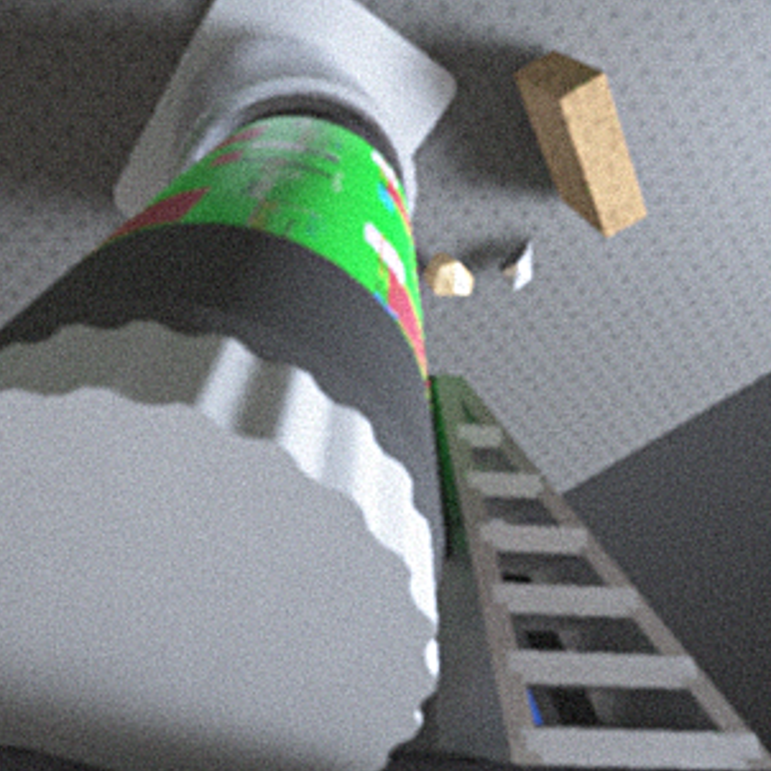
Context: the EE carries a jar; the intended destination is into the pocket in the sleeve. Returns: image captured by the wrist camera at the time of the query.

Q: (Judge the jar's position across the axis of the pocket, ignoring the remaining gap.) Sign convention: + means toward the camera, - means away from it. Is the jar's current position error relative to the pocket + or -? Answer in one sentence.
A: The error is +.
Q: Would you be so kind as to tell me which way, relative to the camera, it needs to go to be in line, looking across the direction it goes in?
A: Away from the camera
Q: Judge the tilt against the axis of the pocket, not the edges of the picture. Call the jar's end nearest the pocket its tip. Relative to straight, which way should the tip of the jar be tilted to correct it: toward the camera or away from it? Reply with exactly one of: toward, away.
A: toward
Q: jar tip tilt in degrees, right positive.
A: 11
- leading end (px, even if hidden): [301, 216]
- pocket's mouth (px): [292, 207]
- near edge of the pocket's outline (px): [261, 101]
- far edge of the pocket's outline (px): [318, 294]
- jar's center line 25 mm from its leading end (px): [290, 243]
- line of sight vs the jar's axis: 18 degrees
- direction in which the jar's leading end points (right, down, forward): [0.15, -0.46, 0.87]
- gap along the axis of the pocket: 19 mm
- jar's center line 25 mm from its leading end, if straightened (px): [312, 254]
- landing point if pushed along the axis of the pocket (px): [293, 192]
